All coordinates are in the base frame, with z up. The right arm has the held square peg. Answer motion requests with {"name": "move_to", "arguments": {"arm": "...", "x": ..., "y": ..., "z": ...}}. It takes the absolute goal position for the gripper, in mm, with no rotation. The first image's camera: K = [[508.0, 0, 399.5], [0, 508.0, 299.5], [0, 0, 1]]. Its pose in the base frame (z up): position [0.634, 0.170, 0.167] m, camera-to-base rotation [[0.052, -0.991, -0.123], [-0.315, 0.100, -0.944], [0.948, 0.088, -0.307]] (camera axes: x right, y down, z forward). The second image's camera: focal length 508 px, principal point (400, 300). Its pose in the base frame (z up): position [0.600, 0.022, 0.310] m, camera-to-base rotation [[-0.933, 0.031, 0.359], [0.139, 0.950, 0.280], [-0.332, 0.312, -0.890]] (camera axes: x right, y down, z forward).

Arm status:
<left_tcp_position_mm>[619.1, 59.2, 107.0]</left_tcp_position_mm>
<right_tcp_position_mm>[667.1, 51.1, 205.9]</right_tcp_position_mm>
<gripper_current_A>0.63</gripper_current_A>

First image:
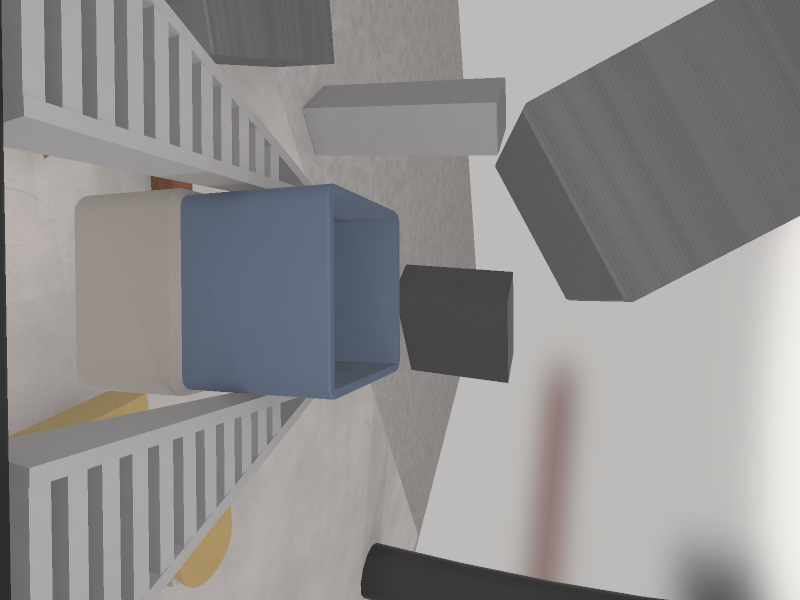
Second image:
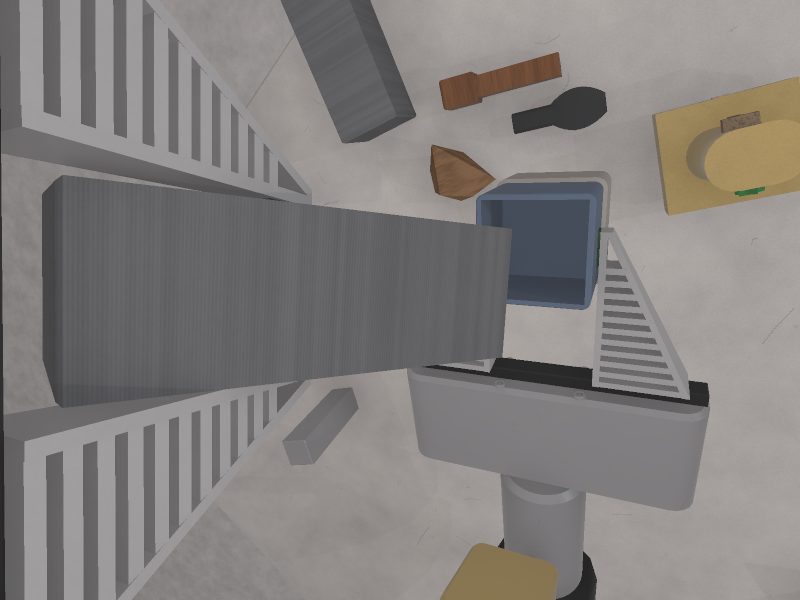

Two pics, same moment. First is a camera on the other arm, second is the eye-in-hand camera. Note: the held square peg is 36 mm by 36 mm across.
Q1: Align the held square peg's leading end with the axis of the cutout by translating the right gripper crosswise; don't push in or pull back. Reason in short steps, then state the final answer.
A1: Now at [667.1, 51.1, 205.9]
Move by [-13.7, -1.6, 1.2]
x: 667.1 - 13.7 = 653.4
y: 51.1 - 1.6 = 49.5
z: 205.9 + 1.2 = 207.1
Answer: {"name": "move_to", "arguments": {"arm": "right", "x": 653.4, "y": 49.5, "z": 207.1}}
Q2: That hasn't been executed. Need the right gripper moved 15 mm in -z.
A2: {"name": "move_to", "arguments": {"arm": "right", "x": 667.1, "y": 51.1, "z": 190.9}}
